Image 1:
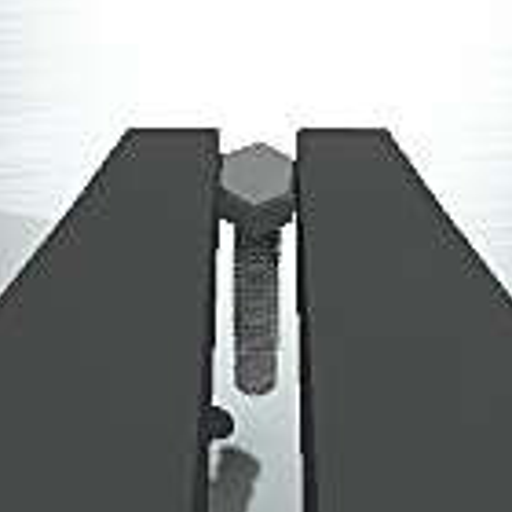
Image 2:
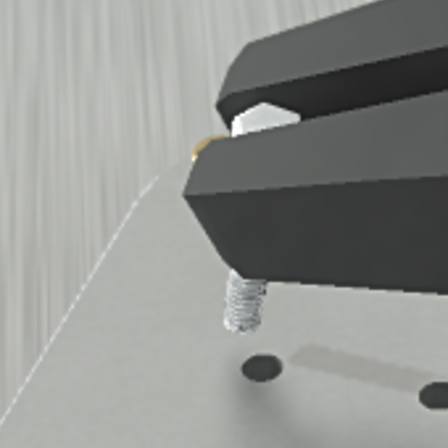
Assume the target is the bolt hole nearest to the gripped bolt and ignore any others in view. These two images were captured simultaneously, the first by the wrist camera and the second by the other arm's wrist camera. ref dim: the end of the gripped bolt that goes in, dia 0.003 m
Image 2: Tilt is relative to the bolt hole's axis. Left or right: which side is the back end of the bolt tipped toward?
Right
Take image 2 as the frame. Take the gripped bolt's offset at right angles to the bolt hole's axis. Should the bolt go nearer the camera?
Yes
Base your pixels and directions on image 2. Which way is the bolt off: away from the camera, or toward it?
away
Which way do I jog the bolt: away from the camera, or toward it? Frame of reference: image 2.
toward
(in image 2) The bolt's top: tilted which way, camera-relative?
Toward the camera.
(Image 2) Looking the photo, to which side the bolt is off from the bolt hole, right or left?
Left
